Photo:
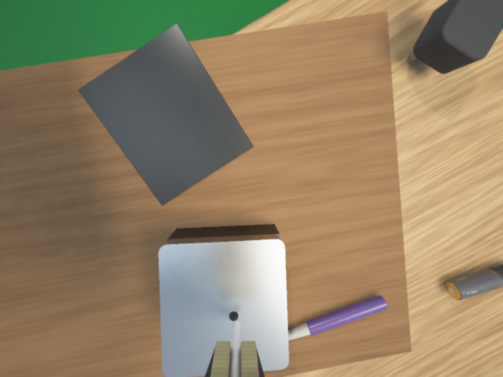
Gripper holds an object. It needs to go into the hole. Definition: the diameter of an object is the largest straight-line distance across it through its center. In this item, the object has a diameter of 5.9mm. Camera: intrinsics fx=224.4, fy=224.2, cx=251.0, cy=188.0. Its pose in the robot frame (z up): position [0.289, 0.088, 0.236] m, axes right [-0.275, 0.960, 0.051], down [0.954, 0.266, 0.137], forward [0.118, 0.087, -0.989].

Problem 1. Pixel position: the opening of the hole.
[233, 316]
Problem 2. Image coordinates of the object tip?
[236, 324]
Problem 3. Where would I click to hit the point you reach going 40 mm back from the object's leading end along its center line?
[235, 371]
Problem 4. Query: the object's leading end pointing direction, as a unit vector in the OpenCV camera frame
[-0.05, 0.01, 1.00]
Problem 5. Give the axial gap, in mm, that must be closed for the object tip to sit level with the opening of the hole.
10.2 mm
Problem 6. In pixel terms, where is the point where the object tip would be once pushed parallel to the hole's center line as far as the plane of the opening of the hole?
[236, 316]
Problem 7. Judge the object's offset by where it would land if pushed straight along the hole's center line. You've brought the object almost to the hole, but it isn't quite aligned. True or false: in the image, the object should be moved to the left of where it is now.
True
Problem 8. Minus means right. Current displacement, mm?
-2.3 mm
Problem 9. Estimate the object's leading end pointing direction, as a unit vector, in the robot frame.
[0.14, 0.04, -0.99]
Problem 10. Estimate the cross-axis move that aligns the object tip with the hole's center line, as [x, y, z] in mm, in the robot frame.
[0.6, -2.2, 0.0]
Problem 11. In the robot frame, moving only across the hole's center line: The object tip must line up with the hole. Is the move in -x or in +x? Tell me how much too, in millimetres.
+x, 0.6 mm
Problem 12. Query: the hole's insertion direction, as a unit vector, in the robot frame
[0.14, 0.04, -0.99]
